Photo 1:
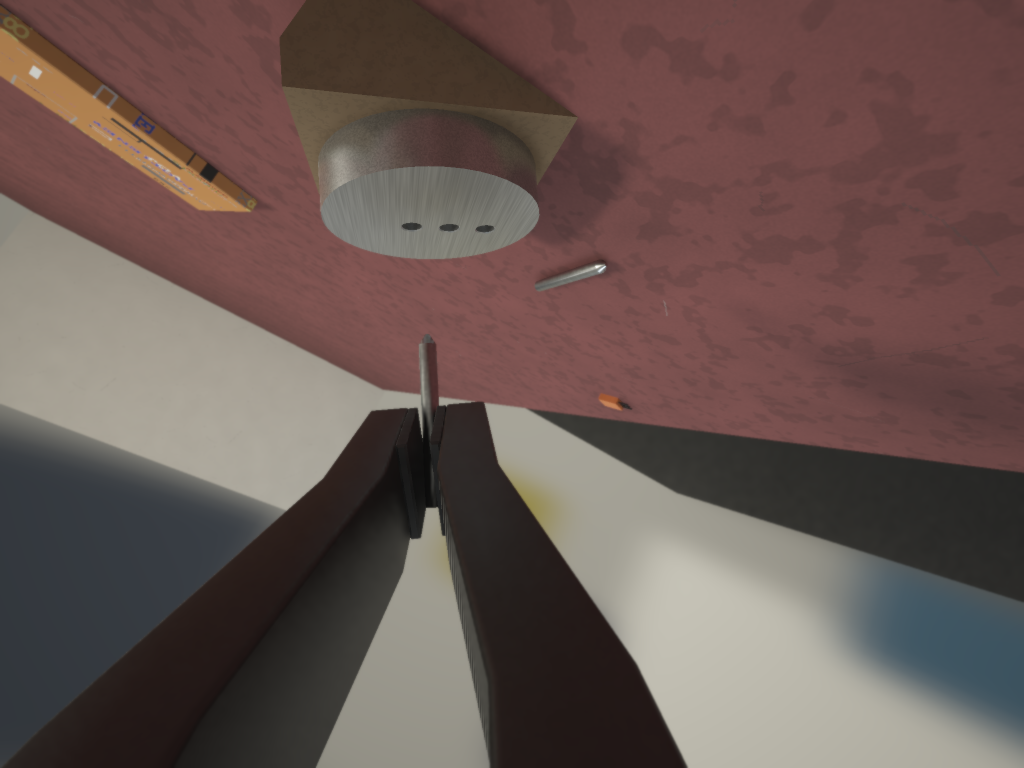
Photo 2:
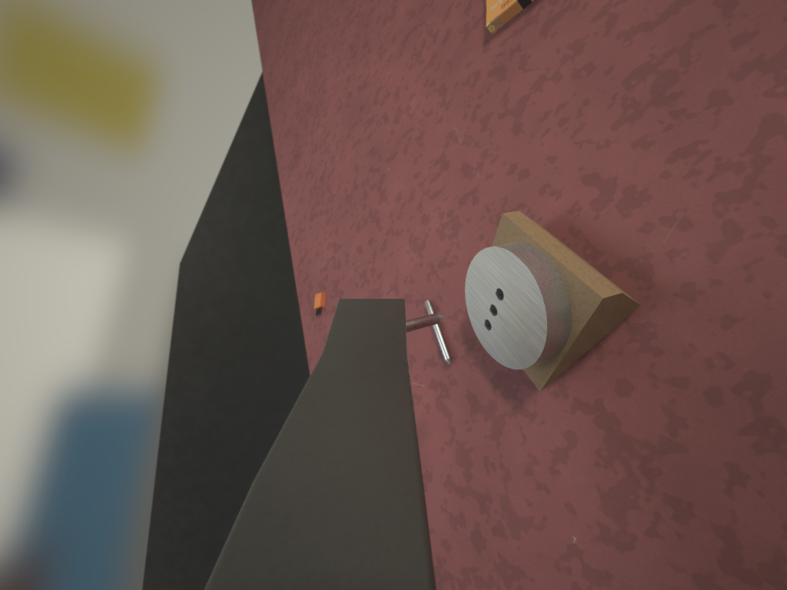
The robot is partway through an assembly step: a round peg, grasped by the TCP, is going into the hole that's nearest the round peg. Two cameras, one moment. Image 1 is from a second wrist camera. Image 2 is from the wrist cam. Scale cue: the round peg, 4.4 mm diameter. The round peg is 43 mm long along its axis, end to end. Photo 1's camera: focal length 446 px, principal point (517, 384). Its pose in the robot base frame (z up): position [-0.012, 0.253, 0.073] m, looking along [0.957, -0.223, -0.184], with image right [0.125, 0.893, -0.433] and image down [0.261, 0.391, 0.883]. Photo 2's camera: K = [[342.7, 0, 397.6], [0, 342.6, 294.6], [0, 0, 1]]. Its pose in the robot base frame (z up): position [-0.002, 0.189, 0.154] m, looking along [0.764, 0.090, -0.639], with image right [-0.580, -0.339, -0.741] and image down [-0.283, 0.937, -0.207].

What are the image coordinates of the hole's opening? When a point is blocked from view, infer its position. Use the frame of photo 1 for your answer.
(411, 227)
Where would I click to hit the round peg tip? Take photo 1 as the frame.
(427, 334)
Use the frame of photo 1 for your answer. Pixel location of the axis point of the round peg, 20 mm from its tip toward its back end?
(430, 413)
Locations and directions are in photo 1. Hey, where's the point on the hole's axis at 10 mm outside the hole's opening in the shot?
(414, 265)
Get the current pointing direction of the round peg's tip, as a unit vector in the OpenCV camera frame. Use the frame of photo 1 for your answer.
[-0.06, -0.99, 0.09]
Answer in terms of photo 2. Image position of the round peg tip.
(442, 316)
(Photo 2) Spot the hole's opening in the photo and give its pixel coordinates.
(499, 294)
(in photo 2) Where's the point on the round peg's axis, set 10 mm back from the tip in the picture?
(420, 322)
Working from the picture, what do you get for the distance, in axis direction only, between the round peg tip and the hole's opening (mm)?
28.7
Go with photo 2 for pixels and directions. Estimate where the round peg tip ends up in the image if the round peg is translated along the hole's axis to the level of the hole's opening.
(501, 301)
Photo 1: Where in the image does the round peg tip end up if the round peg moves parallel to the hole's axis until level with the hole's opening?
(419, 223)
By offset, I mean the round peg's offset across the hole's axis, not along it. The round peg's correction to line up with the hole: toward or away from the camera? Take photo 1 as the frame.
Away
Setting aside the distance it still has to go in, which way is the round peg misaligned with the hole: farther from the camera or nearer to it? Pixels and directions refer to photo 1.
Nearer
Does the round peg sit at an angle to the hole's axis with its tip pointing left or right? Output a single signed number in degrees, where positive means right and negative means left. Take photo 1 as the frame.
1
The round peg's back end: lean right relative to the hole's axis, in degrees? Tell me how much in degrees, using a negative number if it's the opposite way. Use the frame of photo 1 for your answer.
-1
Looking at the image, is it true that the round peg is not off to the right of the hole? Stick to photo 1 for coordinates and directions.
No
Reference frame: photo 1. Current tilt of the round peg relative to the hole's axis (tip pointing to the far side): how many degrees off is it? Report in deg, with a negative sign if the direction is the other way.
2
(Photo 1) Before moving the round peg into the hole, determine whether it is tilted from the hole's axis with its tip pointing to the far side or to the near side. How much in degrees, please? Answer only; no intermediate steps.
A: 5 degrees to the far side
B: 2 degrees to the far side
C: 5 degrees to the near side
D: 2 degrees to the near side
B
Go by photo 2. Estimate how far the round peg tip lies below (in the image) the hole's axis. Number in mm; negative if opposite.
3.2
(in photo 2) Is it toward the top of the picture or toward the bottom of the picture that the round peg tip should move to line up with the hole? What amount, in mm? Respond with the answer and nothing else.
3.2 mm up
